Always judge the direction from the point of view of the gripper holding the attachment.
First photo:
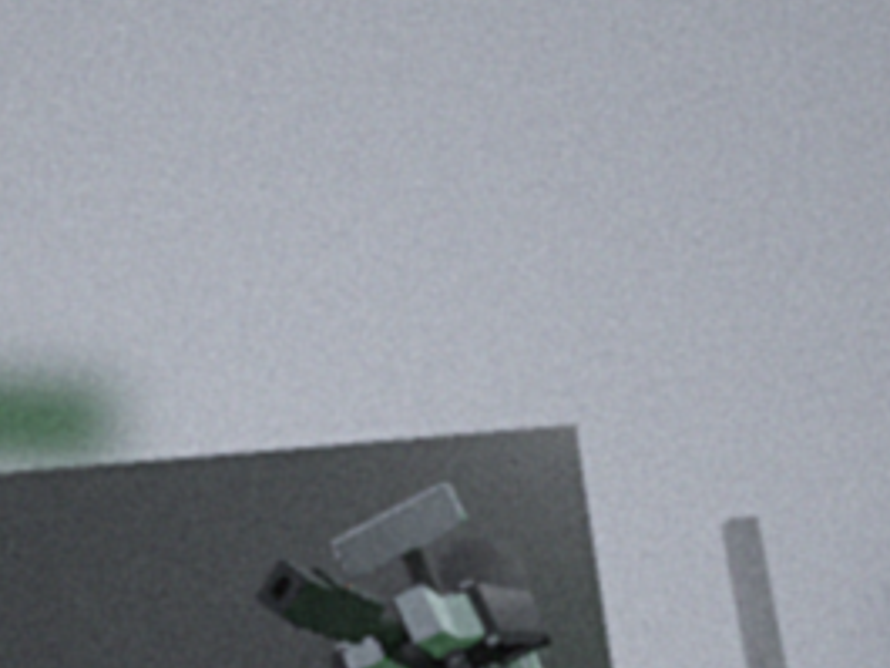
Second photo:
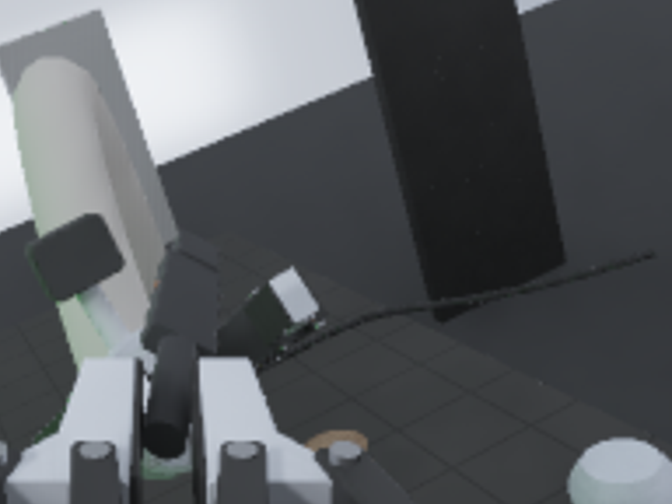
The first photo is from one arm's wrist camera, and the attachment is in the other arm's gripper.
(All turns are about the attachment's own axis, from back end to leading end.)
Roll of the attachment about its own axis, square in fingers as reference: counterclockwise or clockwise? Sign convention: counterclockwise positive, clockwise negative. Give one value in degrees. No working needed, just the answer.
-28
